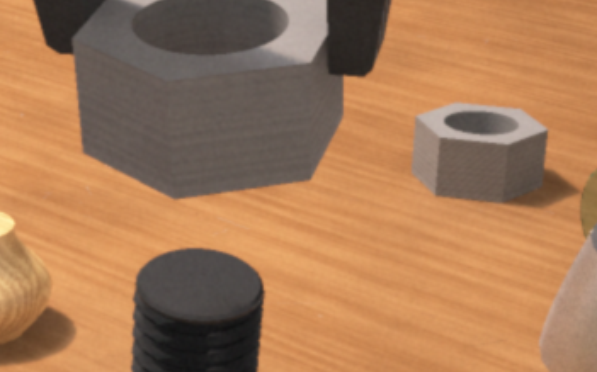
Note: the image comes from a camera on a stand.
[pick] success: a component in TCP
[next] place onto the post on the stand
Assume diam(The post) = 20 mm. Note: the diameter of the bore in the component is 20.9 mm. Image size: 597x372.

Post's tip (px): [199, 280]
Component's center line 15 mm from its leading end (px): [210, 35]
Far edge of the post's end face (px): [202, 248]
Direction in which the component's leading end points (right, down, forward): [0.02, 0.81, 0.59]
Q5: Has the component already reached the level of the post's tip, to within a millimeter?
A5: No
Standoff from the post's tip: 26.4 mm
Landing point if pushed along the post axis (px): [205, 293]
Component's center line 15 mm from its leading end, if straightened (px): [221, 37]
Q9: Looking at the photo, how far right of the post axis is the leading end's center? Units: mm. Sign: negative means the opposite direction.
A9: 0.9
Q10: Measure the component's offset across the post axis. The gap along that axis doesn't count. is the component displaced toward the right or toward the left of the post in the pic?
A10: toward the right
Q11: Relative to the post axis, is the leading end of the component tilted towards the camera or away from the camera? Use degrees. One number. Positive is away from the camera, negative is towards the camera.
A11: -2
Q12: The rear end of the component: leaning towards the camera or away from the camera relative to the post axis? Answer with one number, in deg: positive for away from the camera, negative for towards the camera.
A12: 2
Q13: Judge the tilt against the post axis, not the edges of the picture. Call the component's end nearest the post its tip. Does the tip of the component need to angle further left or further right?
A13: Further left
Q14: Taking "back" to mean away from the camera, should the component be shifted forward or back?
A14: back
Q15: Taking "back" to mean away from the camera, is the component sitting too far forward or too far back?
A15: too far forward
